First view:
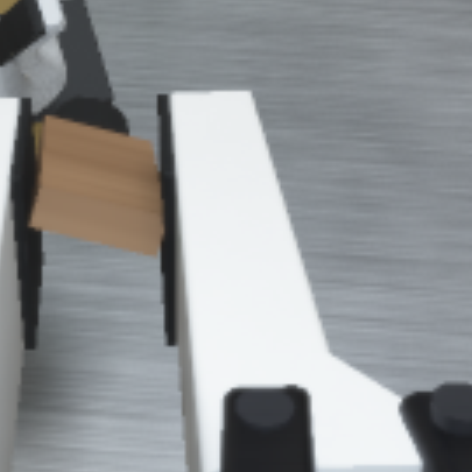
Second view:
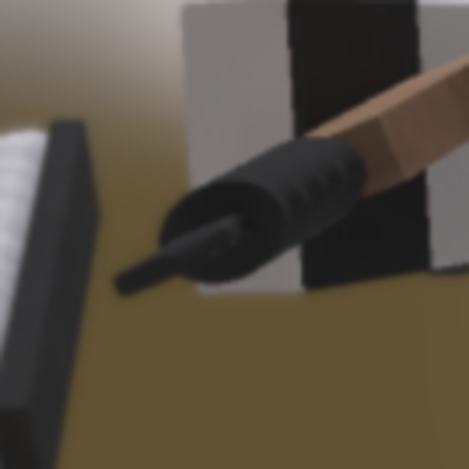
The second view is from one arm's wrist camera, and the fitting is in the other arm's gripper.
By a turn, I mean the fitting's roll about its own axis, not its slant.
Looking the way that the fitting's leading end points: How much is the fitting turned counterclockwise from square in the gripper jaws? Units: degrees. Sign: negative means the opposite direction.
-17
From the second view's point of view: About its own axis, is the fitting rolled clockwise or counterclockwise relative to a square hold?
counterclockwise
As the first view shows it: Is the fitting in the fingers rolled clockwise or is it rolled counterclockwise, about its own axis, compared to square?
clockwise
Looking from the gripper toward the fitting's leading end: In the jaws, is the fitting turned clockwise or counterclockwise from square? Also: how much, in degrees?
clockwise, 17 degrees
